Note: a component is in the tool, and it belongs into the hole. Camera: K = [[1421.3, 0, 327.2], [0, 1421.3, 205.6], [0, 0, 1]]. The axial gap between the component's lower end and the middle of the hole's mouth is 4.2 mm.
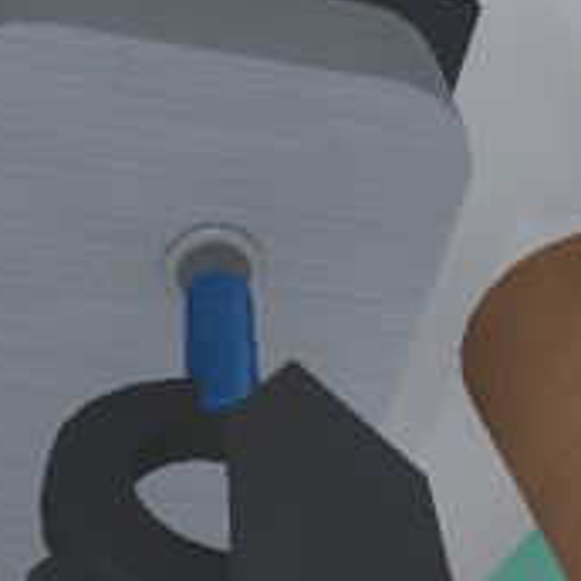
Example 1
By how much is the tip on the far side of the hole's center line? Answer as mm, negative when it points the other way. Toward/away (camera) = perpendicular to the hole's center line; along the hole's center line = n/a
+0.5
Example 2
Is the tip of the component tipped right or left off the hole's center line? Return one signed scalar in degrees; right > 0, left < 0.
+2
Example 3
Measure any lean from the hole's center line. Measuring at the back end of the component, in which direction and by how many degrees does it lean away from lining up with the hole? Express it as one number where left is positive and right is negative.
+2°
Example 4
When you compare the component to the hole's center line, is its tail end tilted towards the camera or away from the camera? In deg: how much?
towards, 6°
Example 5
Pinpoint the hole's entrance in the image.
[213, 273]
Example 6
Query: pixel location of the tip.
[218, 298]
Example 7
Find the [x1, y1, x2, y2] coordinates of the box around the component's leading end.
[184, 269, 251, 326]
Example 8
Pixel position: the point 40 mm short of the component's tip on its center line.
[228, 525]
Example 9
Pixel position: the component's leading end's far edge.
[221, 326]
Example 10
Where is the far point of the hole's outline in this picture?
[217, 303]
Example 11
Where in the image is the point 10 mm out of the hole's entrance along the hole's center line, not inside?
[220, 325]
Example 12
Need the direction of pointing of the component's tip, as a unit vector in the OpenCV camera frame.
[-0.09, -0.46, 0.88]
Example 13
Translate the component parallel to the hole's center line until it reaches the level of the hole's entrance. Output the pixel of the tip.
[215, 276]
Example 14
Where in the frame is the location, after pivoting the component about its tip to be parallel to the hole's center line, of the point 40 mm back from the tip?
[249, 556]
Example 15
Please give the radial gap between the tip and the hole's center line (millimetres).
0.5 mm
